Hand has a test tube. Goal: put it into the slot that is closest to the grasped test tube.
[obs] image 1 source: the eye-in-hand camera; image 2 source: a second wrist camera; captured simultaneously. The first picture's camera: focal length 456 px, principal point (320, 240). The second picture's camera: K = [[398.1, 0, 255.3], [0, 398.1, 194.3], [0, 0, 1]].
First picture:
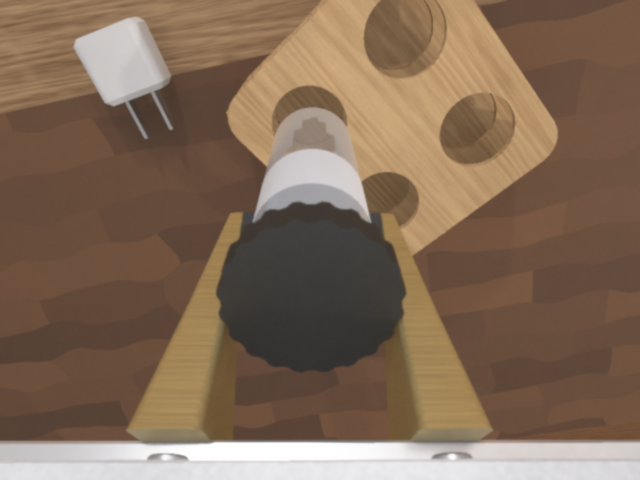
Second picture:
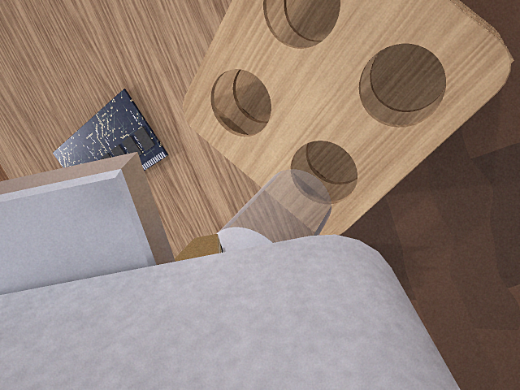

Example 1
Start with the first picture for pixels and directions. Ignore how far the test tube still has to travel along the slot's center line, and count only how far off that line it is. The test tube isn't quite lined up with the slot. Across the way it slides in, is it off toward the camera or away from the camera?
toward
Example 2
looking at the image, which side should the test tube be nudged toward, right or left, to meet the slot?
left
